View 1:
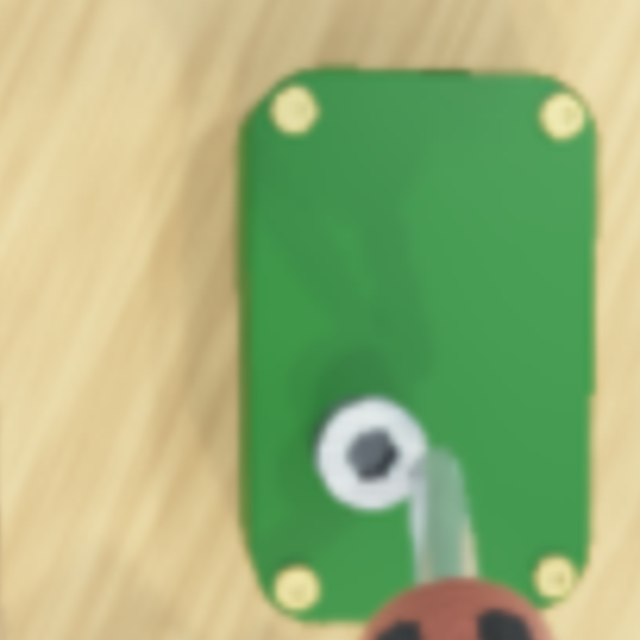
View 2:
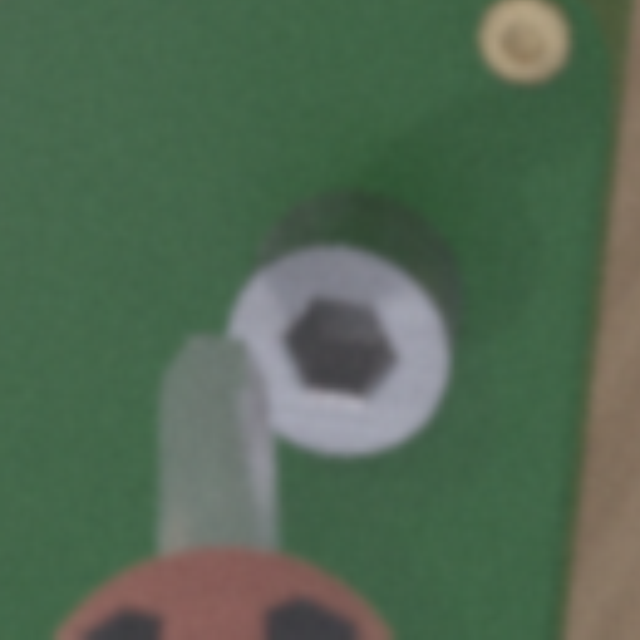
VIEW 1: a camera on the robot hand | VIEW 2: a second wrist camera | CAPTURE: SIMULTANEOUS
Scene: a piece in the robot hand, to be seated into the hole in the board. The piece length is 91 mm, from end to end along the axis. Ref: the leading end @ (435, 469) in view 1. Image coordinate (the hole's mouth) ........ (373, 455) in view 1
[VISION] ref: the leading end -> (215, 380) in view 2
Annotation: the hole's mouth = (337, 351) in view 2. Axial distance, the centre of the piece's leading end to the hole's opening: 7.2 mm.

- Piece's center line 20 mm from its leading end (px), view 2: (218, 500)
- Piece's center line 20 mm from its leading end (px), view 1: (442, 533)
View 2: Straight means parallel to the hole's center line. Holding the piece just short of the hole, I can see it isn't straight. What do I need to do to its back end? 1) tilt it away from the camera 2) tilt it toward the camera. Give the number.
1
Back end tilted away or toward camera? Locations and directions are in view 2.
toward
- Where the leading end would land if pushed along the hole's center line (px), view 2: (236, 324)
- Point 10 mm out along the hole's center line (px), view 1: (388, 468)
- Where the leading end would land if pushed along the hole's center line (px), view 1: (422, 459)
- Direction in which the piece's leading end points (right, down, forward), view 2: [-0.01, -0.03, 1.00]
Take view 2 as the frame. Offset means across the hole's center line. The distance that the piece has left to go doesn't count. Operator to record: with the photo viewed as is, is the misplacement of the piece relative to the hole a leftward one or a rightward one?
Leftward
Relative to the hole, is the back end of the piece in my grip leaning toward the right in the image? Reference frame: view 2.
Yes
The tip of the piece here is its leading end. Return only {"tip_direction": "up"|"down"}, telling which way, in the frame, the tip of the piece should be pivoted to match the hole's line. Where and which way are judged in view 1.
{"tip_direction": "down"}
